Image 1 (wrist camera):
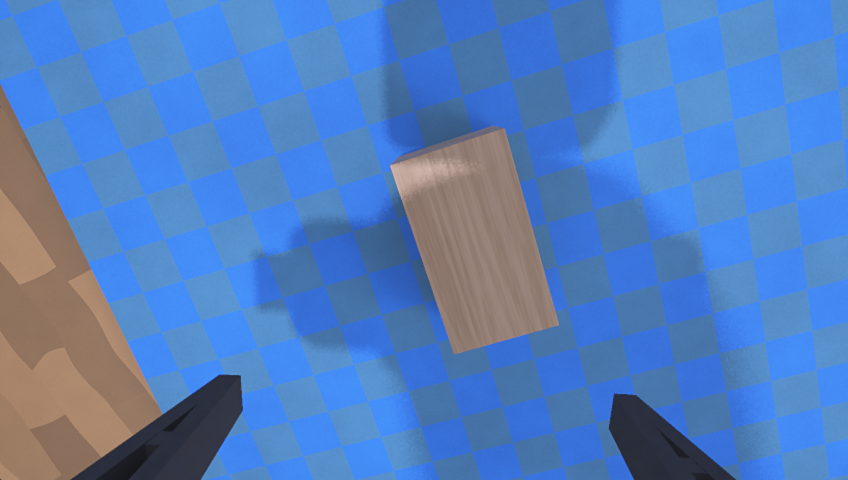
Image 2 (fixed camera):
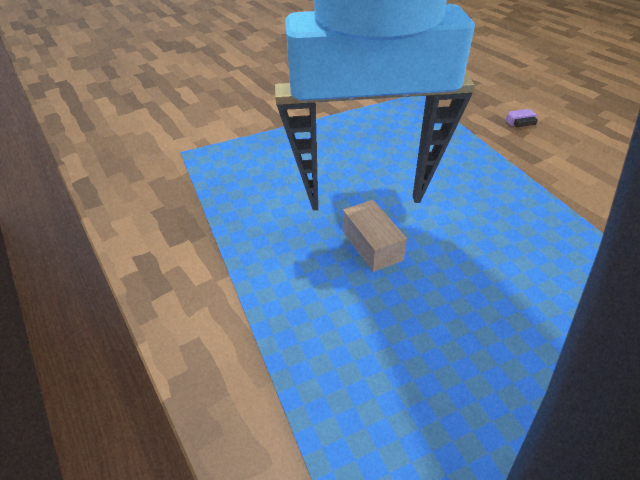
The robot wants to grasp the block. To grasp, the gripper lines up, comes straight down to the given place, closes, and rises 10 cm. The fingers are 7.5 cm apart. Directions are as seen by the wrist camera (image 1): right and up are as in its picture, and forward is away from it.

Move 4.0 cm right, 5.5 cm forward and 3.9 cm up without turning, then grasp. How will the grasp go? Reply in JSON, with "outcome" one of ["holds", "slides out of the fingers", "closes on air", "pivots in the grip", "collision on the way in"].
{"outcome": "collision on the way in"}
